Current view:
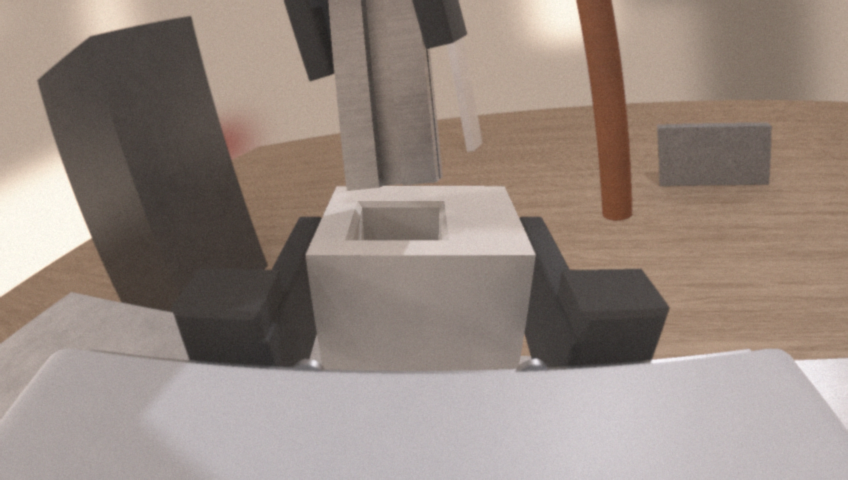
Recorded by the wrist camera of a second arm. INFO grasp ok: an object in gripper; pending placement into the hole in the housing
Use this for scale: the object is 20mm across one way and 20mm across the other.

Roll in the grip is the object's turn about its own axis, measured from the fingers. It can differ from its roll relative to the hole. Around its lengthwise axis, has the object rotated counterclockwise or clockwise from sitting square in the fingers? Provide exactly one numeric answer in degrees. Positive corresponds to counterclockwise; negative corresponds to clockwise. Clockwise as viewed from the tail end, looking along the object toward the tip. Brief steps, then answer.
Across its tip, its midline runs from [357, 187] to [439, 179]
Square in the fingers, that would run from [360, 186] to [438, 180]
So it's rolled about 11° counterclockwise
Answer: +11
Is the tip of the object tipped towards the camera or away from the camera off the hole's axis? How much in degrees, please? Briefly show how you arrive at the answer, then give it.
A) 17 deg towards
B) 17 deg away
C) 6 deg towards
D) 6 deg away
If it were straight, the object would be seen about 70° from end-on
It's seen about 87° from end-on
Its tail end leans 87 - 70 = 17° away from the camera, so its tip points towards the camera
Answer: A
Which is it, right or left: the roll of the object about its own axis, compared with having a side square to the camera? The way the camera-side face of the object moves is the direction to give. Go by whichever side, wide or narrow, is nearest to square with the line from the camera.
left
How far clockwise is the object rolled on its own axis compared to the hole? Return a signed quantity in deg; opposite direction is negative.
+6
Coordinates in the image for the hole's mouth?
[398, 218]
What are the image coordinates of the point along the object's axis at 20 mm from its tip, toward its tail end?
[389, 100]
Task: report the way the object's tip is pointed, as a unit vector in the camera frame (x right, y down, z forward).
[0.10, 0.98, 0.18]
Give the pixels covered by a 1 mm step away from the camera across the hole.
1.7
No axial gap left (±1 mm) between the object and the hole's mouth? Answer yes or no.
no
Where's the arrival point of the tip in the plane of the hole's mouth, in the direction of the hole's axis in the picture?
[398, 218]
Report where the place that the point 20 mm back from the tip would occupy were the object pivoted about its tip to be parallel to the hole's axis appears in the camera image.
[396, 100]
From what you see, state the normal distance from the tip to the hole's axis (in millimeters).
0.0 mm
